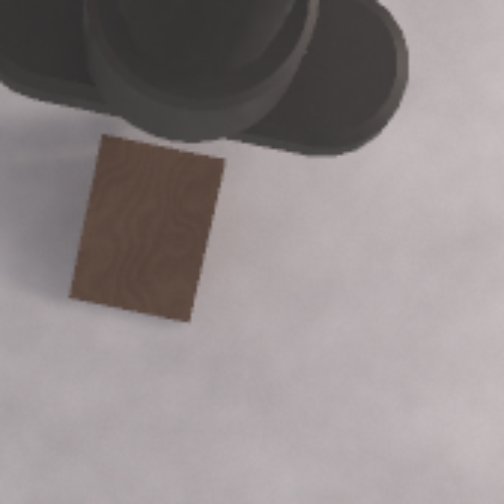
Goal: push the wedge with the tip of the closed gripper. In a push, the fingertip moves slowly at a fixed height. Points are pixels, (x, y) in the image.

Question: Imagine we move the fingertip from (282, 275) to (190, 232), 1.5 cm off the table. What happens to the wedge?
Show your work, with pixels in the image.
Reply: In the image, it goes mostly left.
The center of mass is at (149, 211).
The push's line passes through the center of mass.
Pushing left, through the center of mass, slides it with almost no turn.
Answer: It slides along with almost no turn.
